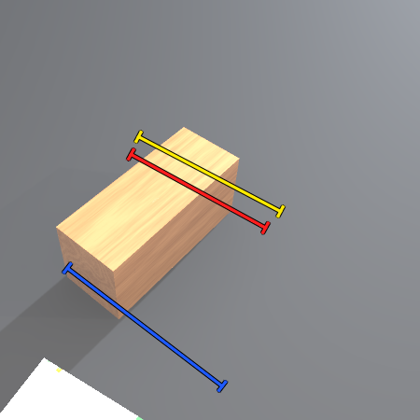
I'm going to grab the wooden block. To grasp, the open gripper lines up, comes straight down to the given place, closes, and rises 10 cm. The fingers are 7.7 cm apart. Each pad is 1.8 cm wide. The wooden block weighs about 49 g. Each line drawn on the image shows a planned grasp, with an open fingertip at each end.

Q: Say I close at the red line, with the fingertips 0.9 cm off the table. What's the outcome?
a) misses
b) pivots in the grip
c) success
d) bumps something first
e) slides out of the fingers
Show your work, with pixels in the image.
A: Open fingertips: (131, 154) and (265, 227)
Way in: clear.
The fingers overlap it by 2.6 cm from their tips.
Width at the pads: 3.1 cm
Once gripped, the pads press on it head-on.
Weight: about 49 g
Center of mass: (153, 218), 3.4 cm horizontally from the middle of where it's gripped
The pads can hold that.
Answer: c
